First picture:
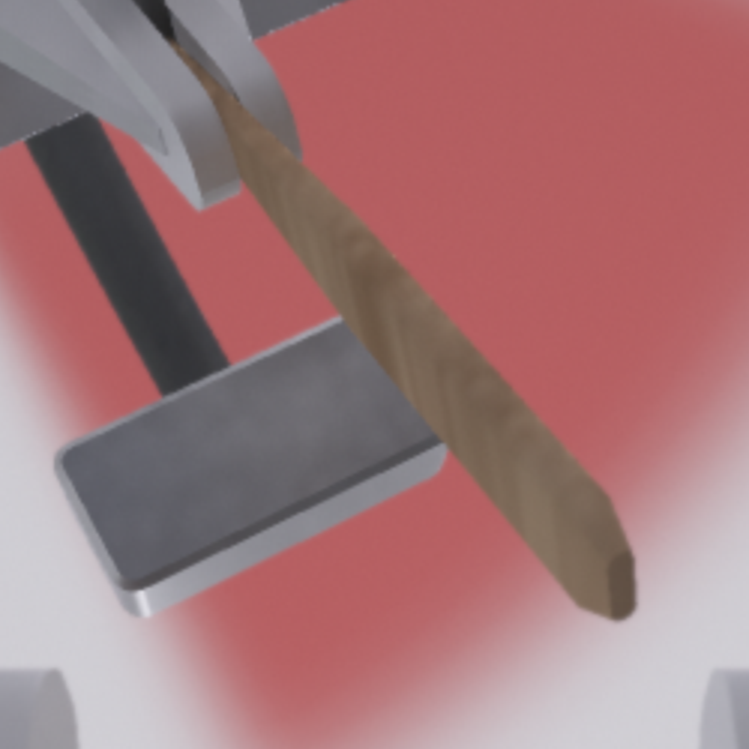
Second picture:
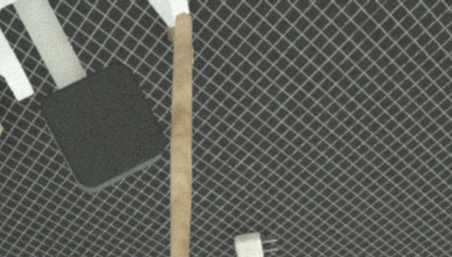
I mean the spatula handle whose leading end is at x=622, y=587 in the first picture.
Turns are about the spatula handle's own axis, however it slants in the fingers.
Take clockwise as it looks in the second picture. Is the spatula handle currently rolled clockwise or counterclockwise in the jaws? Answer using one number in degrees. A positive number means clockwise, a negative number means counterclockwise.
0
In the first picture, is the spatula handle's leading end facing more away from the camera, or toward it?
toward
